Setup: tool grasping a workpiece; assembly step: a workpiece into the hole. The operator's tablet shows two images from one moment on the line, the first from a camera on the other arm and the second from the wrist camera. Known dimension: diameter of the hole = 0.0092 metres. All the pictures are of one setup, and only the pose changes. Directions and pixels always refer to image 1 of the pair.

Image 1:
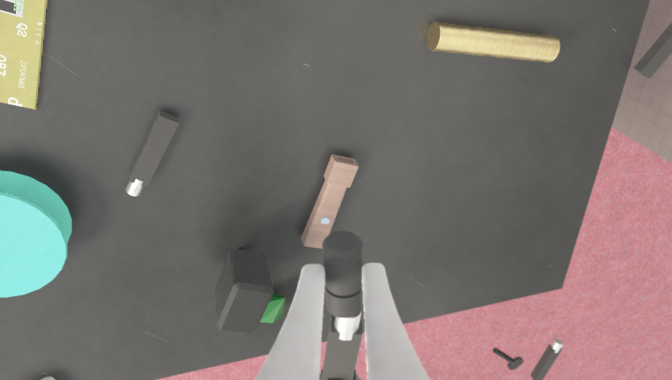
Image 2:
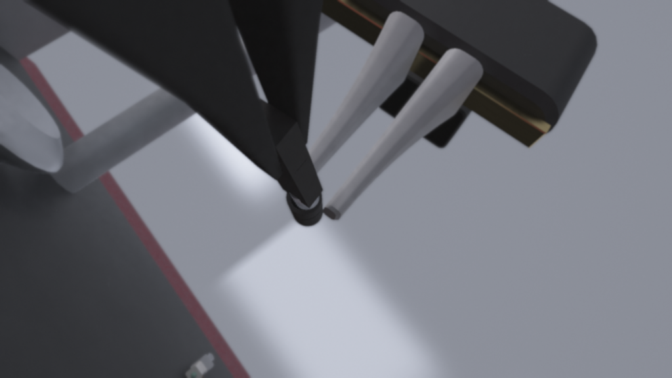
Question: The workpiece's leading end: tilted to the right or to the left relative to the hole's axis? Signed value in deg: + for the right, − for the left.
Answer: 8
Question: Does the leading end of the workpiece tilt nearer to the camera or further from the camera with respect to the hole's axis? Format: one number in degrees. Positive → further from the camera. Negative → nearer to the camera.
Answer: 0
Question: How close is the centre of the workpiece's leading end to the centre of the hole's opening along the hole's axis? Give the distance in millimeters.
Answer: 2.4 mm

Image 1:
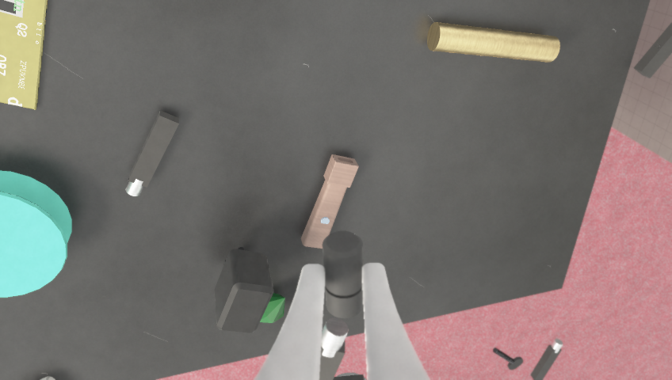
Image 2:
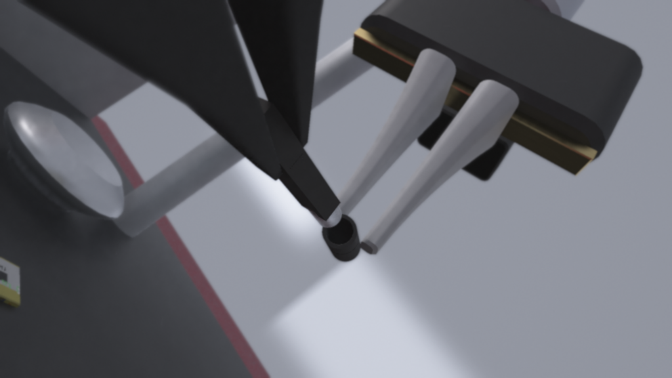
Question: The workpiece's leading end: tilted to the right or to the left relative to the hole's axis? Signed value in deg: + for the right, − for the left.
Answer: 18
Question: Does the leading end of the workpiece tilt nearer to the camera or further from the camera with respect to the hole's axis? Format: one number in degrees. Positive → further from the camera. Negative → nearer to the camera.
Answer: 0
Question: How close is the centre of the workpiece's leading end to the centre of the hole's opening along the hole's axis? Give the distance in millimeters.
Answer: 10.5 mm

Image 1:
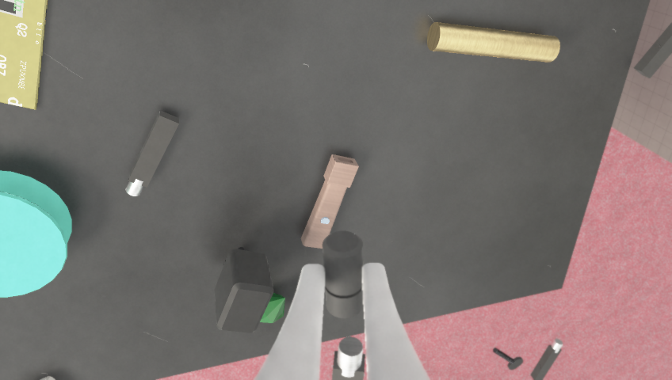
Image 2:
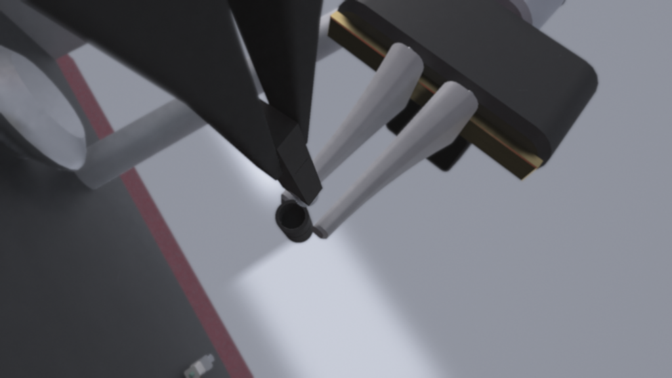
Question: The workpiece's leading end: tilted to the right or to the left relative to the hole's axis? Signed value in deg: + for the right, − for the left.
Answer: 5
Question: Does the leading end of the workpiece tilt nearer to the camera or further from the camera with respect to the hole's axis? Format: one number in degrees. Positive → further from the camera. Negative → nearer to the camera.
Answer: -1
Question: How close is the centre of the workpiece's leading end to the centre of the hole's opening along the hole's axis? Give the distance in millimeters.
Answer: 12.0 mm

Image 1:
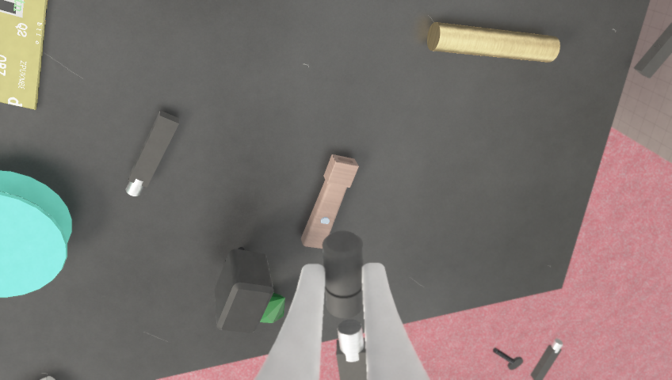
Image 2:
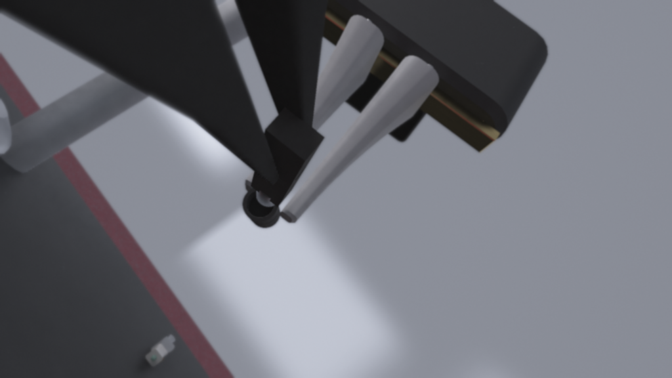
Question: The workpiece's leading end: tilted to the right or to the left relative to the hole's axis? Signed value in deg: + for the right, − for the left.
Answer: -5
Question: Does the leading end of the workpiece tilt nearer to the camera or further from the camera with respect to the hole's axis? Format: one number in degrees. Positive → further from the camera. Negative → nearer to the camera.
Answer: 10
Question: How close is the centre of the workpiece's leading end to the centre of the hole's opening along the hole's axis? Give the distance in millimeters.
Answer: 7.1 mm
